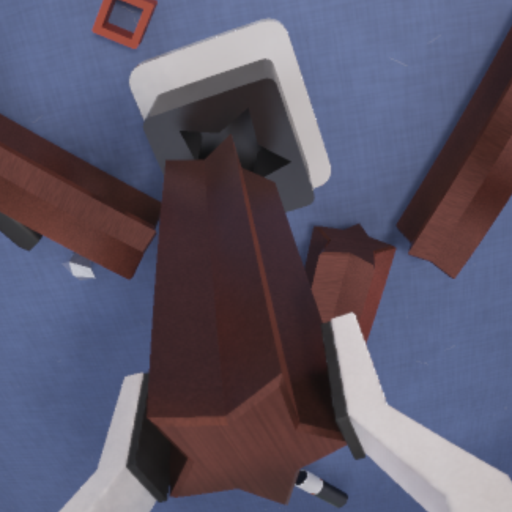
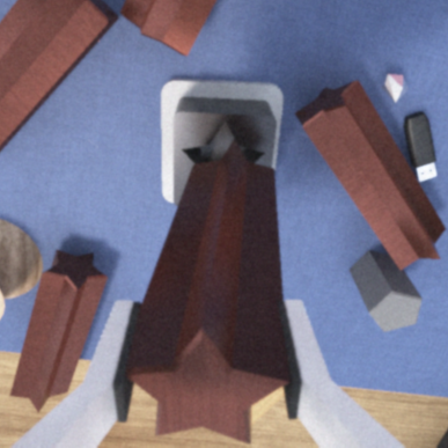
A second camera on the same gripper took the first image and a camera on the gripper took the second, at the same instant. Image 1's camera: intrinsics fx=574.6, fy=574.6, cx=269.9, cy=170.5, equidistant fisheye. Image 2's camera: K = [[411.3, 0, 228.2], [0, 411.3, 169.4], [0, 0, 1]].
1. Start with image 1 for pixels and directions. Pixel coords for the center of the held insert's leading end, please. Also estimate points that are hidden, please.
(216, 186)
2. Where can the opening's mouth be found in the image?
(230, 163)
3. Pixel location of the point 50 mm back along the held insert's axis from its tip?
(224, 252)
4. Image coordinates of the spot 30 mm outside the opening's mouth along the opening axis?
(228, 196)
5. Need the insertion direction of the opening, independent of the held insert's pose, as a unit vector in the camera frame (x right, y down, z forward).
[-0.03, -0.42, 0.91]
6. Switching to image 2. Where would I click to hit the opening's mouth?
(223, 163)
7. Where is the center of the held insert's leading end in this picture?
(233, 177)
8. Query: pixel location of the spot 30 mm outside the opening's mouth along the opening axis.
(224, 187)
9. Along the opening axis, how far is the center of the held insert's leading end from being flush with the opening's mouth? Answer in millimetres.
18.0 mm
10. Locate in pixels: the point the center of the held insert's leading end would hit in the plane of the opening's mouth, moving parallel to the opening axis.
(232, 163)
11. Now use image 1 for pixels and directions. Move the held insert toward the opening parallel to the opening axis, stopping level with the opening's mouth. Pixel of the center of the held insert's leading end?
(218, 167)
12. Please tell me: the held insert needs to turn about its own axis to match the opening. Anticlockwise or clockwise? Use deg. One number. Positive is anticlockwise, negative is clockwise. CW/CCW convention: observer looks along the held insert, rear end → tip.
-2.0
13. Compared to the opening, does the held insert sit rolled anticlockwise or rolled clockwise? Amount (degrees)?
anticlockwise, 2.0 degrees
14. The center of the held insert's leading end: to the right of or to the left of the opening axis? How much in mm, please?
left, 4.8 mm
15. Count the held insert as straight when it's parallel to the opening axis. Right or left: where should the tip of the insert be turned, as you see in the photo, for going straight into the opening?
right
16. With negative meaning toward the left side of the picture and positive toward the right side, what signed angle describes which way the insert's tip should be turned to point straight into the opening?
+5.4°
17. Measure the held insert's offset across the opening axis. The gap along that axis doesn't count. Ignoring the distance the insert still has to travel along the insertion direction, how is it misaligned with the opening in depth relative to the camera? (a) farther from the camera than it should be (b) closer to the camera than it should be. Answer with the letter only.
a
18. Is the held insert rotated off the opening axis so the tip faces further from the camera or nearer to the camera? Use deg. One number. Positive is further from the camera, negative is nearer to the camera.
2.7
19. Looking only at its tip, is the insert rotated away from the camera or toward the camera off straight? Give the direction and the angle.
Away from the camera, 2.7°
